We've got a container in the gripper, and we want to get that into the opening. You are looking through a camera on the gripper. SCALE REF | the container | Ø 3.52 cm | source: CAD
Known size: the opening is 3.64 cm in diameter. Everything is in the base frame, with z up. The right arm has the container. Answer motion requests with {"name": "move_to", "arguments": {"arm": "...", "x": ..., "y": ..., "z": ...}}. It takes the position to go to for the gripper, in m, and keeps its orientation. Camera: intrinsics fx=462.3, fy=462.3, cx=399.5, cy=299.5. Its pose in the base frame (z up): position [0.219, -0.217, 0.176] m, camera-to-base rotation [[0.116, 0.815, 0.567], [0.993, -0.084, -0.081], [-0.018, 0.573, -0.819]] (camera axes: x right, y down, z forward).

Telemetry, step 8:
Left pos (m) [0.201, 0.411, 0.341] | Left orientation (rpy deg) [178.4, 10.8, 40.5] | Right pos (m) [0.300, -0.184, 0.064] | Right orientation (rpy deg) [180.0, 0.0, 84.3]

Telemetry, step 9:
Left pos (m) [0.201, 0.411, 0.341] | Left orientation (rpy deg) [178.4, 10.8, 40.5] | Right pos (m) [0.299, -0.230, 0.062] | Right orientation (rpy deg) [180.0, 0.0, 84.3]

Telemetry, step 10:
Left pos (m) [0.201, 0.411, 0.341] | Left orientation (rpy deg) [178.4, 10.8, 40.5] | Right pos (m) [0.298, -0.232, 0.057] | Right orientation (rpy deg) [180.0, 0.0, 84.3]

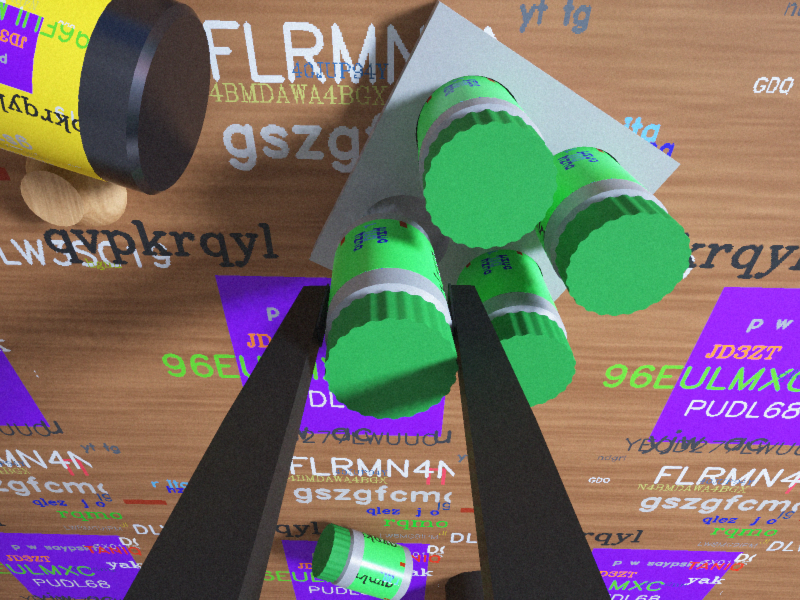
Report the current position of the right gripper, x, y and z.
[0.298, -0.232, 0.057]
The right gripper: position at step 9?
[0.299, -0.230, 0.062]
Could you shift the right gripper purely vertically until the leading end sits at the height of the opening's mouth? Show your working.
Now at [0.298, -0.232, 0.057]
Move by [0.000, 0.000, -0.017]
x: 0.298 + 0.000 = 0.298
y: -0.232 + 0.000 = -0.232
z: 0.057 - 0.017 = 0.040
=> {"name": "move_to", "arguments": {"arm": "right", "x": 0.298, "y": -0.232, "z": 0.040}}
